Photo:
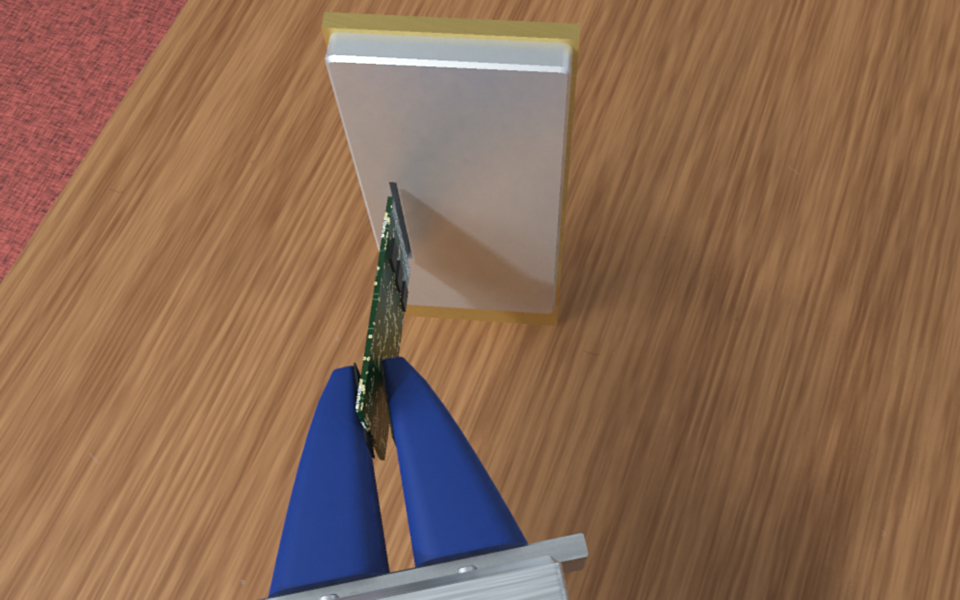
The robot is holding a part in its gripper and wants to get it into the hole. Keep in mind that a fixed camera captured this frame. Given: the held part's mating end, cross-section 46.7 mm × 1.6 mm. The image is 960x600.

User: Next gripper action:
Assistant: It's lined up and straight, so push it straight in.
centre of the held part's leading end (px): (399, 235)
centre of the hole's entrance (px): (401, 223)
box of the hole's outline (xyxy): [388, 181, 413, 258]
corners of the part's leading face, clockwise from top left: (387, 196), (393, 196), (410, 269), (405, 268)
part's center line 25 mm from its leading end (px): (389, 308)
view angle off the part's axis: 62°
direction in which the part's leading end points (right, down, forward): [0.09, -0.90, 0.42]
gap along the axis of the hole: 4.4 mm
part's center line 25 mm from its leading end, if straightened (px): (389, 308)
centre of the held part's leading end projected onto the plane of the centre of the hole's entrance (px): (401, 223)
